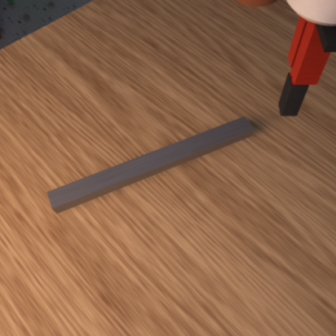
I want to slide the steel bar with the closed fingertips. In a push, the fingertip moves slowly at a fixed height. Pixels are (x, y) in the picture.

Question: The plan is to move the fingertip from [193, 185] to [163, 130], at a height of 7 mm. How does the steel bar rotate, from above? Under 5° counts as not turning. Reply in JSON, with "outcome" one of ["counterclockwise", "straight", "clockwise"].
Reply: {"outcome": "counterclockwise"}

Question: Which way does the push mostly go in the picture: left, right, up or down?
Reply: up
